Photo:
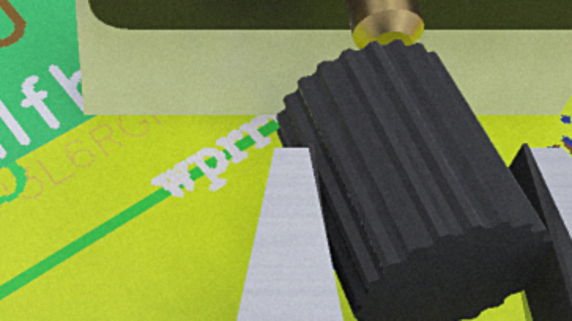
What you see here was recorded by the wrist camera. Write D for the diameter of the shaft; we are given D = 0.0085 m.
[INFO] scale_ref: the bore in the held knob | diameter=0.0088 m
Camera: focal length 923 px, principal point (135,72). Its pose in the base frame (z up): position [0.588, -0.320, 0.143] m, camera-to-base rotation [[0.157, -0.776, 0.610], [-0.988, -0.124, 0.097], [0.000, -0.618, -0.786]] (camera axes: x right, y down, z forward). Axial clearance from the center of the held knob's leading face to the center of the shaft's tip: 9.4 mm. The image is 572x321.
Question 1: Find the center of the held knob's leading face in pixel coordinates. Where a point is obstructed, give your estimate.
(360,103)
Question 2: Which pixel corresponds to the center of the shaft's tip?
(390,44)
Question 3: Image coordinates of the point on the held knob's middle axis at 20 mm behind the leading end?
(436,250)
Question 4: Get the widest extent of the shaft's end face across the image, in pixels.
41 px
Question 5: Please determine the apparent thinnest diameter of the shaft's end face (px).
24 px
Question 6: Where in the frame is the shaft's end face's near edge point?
(388,32)
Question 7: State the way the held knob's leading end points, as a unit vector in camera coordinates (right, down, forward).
[-0.21, -0.71, 0.67]
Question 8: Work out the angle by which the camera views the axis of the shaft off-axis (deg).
52°
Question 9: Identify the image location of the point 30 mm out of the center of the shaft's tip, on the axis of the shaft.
(441,272)
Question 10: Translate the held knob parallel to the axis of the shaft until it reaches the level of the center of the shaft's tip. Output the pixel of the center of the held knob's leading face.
(348,40)
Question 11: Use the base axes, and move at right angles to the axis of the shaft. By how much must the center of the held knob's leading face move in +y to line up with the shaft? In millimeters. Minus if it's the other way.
-5.2
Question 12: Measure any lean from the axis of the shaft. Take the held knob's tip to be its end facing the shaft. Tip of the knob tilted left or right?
Left
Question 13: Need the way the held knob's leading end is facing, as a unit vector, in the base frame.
[0.93, 0.36, -0.09]
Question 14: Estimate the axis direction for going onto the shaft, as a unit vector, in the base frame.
[0.99, 0.16, 0.00]
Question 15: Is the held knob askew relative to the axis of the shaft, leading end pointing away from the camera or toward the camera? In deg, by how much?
Away, 1°
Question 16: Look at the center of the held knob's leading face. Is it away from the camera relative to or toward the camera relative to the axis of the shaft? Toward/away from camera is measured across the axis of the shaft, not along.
Toward
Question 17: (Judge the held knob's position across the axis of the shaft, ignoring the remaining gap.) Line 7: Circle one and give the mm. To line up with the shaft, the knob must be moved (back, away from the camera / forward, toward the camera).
Back, away from the camera, 2.3 mm
